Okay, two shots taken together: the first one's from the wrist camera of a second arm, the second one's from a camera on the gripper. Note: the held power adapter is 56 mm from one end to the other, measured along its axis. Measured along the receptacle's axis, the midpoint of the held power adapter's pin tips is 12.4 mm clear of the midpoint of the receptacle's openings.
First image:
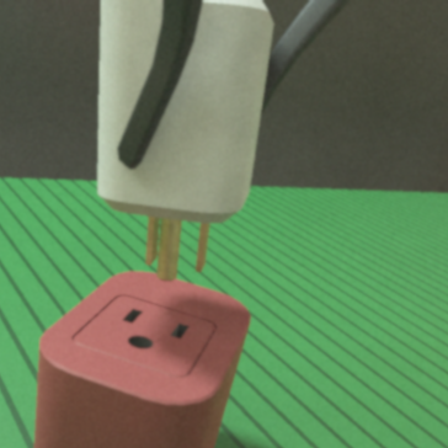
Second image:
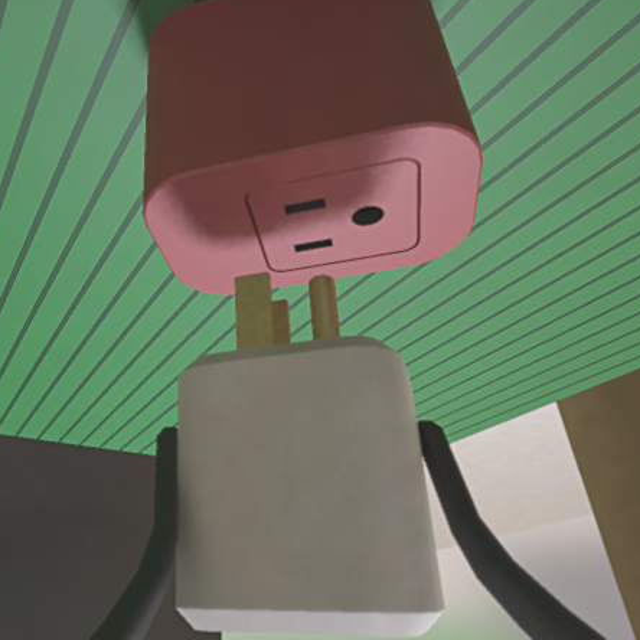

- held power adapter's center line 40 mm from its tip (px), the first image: [187, 88]
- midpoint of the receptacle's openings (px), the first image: [149, 331]

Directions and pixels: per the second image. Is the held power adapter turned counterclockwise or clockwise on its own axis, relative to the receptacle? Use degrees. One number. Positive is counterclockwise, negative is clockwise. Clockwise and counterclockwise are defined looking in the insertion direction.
6
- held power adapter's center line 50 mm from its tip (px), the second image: [310, 583]

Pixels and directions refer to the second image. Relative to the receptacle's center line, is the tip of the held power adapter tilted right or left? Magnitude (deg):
right, 2°

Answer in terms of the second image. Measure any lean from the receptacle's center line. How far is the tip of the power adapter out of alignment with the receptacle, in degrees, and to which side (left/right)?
2 degrees, right
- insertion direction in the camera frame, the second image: [-0.01, -0.85, 0.53]
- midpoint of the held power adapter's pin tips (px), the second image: [289, 284]
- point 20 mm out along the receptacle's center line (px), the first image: [162, 254]
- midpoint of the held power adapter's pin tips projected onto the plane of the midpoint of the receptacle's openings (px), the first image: [163, 315]

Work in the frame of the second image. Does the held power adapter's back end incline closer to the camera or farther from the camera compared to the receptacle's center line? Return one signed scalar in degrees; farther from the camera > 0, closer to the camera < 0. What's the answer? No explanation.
7

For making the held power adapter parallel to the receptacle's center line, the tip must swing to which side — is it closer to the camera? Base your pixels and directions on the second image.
no
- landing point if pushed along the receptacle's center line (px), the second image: [283, 231]
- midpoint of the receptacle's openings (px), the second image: [336, 221]

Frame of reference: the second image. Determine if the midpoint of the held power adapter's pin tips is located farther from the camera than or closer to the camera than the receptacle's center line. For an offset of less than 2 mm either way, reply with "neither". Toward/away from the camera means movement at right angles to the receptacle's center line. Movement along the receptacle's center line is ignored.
neither

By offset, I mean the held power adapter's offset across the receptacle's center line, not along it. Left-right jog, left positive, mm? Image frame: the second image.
-10 mm
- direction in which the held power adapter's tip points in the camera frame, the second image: [0.01, -0.91, 0.42]
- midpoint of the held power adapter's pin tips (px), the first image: [171, 271]
